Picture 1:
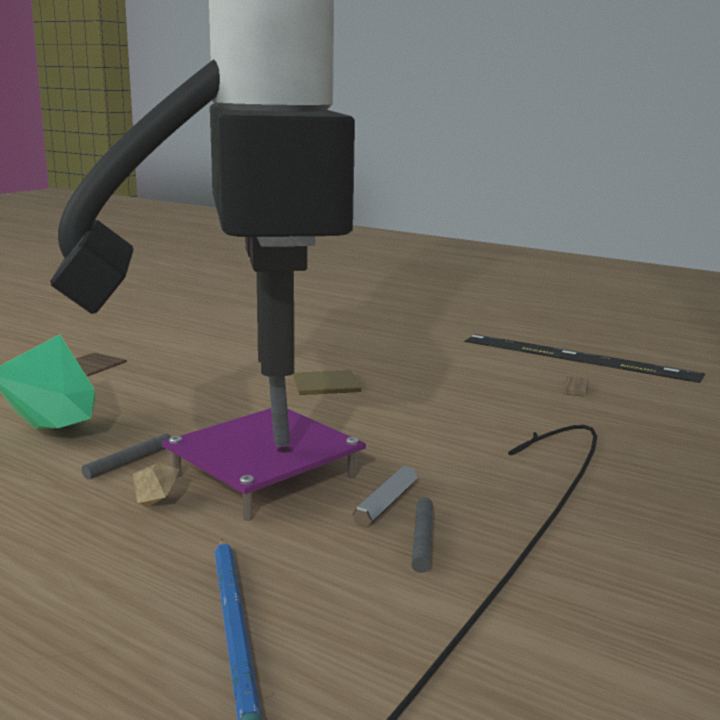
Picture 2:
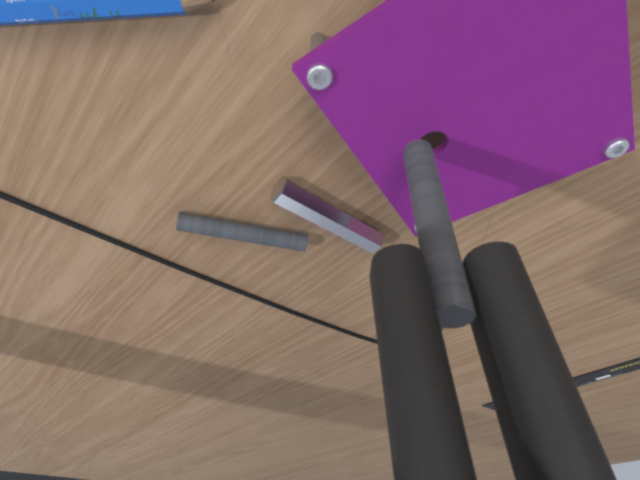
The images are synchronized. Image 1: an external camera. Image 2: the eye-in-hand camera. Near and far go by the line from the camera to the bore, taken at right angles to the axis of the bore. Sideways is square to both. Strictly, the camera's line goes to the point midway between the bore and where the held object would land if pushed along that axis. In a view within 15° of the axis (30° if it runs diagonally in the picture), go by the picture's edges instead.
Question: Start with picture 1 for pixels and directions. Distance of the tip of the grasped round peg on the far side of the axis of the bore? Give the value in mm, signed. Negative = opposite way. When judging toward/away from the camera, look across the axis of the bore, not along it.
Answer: -7.0
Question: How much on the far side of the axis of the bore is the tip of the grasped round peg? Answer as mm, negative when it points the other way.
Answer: -7.0
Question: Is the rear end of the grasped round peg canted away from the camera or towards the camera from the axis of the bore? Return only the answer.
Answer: Towards
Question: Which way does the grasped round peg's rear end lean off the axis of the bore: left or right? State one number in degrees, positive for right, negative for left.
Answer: -4
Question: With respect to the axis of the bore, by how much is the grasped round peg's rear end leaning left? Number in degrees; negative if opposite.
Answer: 4
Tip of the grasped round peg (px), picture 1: (282, 442)
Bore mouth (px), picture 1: (285, 449)
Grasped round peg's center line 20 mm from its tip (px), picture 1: (279, 410)
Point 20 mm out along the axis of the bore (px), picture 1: (285, 416)
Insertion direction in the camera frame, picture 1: [-0.02, 0.95, 0.32]
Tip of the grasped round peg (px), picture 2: (417, 152)
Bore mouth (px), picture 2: (433, 144)
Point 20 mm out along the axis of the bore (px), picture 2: (447, 186)
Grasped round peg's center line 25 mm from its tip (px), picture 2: (429, 205)
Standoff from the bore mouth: 7.2 mm
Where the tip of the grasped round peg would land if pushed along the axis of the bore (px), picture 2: (413, 137)
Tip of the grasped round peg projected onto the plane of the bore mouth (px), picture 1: (282, 454)
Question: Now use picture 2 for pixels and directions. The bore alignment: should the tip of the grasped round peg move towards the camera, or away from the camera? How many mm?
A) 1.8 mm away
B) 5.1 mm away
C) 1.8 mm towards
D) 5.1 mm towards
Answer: B
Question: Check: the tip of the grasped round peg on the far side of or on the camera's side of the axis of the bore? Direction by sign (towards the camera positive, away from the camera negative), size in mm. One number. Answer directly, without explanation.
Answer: 5.1
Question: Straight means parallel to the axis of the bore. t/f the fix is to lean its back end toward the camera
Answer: false
